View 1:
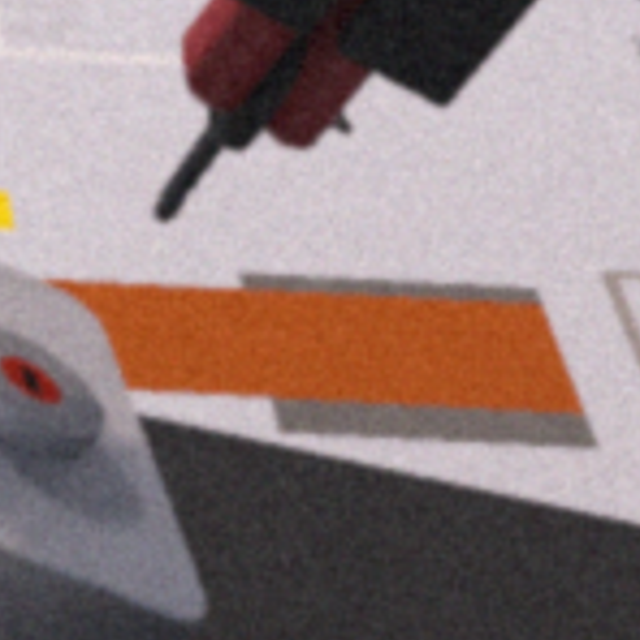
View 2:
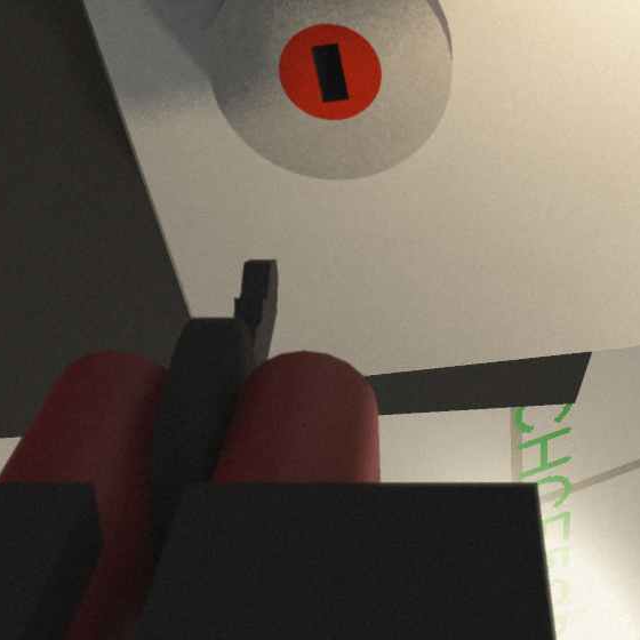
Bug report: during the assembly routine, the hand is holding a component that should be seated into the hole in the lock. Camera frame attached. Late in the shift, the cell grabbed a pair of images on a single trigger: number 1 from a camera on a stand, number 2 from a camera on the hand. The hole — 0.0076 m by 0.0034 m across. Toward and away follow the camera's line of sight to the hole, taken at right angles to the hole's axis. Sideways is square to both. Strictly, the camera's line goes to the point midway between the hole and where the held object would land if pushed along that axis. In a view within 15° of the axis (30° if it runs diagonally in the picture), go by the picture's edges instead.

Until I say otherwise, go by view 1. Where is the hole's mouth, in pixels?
(30, 379)

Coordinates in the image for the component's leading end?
(159, 218)

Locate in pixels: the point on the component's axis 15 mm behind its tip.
(206, 150)

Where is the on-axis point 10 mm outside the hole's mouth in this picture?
(61, 336)

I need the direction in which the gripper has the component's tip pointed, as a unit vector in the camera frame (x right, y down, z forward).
[-0.48, 0.78, 0.40]

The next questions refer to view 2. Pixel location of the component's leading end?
(264, 267)

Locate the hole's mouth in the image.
(330, 73)

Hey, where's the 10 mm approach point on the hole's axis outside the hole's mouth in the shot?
(323, 109)

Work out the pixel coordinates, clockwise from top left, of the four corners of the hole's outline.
(310, 46), (337, 42), (349, 99), (323, 102)

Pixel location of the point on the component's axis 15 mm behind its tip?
(243, 360)

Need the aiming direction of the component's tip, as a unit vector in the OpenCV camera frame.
[0.00, -0.62, 0.79]

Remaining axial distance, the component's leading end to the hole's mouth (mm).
36 mm

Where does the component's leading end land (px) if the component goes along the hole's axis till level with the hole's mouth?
(300, 108)

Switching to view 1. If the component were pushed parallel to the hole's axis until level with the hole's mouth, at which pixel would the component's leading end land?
(49, 376)

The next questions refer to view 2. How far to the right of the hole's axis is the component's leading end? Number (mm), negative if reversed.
-3

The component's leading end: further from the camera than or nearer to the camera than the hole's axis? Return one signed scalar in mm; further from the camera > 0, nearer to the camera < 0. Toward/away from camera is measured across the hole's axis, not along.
6

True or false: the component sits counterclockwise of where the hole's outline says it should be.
False.

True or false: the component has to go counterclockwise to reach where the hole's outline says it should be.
True.
